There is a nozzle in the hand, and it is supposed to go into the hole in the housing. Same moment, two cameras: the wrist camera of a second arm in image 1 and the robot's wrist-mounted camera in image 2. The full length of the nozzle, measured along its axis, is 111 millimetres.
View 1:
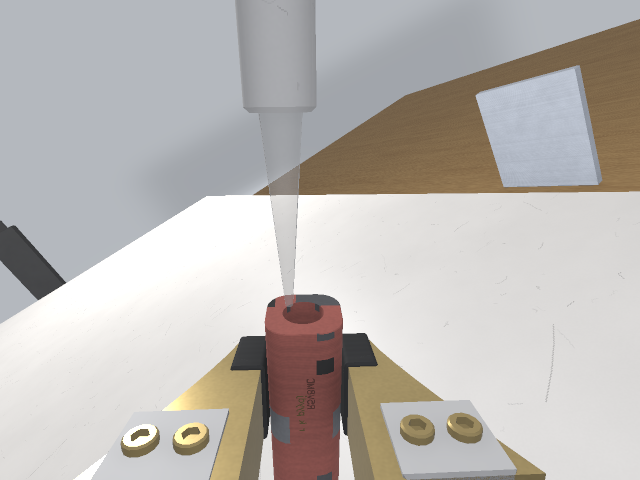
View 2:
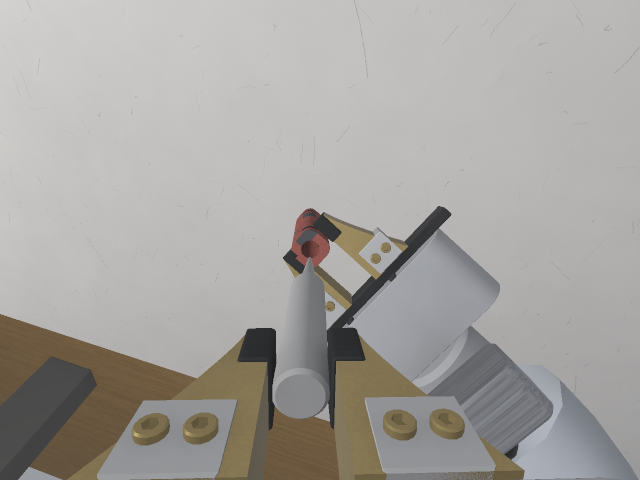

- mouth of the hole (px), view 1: [303, 312]
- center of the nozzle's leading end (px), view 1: [289, 305]
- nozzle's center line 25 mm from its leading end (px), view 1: [284, 197]
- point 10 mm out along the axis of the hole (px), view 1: [302, 274]
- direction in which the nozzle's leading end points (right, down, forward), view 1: [0.01, 0.94, 0.34]
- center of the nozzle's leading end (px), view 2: [309, 258]
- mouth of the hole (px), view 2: [310, 249]
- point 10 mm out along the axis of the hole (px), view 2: [310, 254]
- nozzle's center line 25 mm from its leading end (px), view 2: [308, 274]
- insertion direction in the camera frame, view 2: [-0.03, -0.24, 0.97]
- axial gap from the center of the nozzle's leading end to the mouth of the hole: 3.4 mm
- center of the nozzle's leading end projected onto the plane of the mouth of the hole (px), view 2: [309, 256]
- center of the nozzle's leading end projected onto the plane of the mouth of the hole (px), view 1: [289, 318]
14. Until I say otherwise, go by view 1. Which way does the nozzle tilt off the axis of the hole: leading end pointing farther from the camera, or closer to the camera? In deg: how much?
1° closer
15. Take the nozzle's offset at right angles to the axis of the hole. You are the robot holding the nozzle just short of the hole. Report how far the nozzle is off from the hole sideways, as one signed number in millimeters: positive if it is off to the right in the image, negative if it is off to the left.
-3.2 mm
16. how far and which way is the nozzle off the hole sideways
3.2 mm left
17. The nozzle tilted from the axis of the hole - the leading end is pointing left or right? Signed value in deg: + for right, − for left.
1
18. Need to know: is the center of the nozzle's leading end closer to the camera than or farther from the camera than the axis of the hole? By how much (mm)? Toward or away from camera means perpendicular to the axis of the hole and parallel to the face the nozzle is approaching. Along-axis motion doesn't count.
2.3 mm closer
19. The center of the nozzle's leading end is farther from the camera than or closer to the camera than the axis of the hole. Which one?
closer
